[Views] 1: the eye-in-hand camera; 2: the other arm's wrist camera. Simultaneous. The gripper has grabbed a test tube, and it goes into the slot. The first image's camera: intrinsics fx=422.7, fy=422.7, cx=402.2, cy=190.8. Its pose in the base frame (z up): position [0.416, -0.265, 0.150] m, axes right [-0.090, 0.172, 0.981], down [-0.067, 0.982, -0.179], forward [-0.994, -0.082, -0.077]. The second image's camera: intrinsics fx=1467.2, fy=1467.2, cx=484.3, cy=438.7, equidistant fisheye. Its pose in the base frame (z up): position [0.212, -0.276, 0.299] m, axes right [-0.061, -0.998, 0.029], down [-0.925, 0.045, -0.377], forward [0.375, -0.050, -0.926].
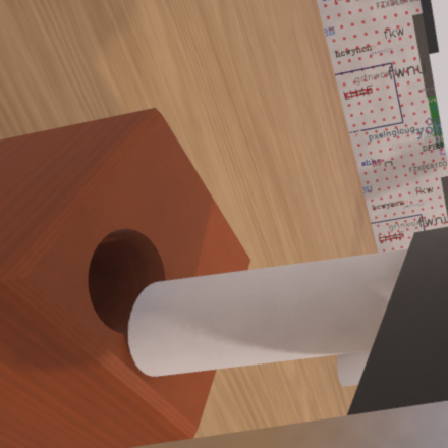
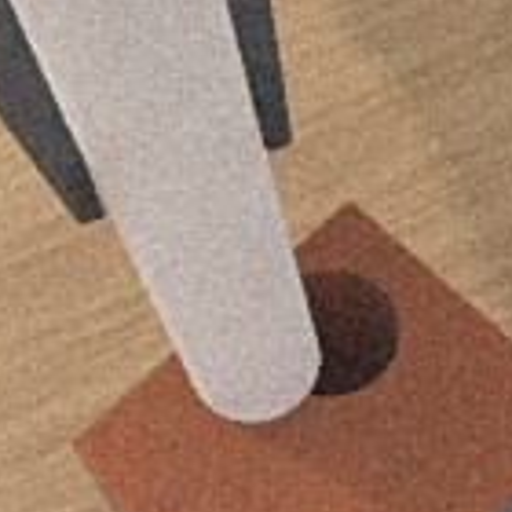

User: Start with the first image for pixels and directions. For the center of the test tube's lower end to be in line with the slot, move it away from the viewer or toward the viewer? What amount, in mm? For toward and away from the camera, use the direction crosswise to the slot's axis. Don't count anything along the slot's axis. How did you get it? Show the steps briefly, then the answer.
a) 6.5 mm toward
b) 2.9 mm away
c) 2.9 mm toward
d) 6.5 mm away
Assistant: The first image: tip at [156, 327], slot at [131, 279]
The second image: tip at [255, 363], slot at [329, 331]
Let g be the gap along the axis, d the offset away from the first image's camera, and s the offset downward in the first image
s ≈ 12.1 mm
In the first image it looks 4.0 mm out along the axis: 0.79 g + 0.62 d - 0.04 s = 4.0
In the second image it looks -3.4 mm out along the axis: 0.45 g - 0.88 d + 0.17 s = -3.4
Solving: g = 0.6 mm, d = 6.5 mm
Answer: a

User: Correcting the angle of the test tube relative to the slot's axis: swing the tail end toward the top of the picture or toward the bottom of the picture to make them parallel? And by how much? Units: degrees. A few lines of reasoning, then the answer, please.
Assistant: Tip at [156, 327]
50 mm back along its center line: [359, 302]
If it were straight, that would be at [357, 294]
The difference has a component of 8.2 px toward the bottom of the picture
At about 4.37 px/mm, that's 8.2 / 4.37 = 1.9 mm
Its tail end leans asin(1.9 / 50) = 2° that way, so its tip points toward the top of the picture
Answer: up, 2°

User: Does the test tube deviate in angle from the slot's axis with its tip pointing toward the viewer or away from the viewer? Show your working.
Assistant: Tip at [156, 327]
50 mm back along its center line: [359, 302]
If it were straight, that would be at [357, 294]
The difference has a component of 1.5 px away from the viewer
At about 0.99 px/mm, that's 1.5 / 0.99 = 1.5 mm
Its tail end leans asin(1.5 / 50) = 2° that way, so its tip points toward the viewer
Answer: toward
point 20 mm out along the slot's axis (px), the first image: [212, 265]
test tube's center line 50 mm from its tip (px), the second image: [201, 218]
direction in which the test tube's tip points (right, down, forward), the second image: [0.01, 0.35, 0.94]
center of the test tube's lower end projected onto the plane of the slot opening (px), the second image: [256, 365]
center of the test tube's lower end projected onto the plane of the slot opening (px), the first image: [154, 328]

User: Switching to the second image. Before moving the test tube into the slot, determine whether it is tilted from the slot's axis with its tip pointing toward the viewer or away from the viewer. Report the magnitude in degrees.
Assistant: away, 1°
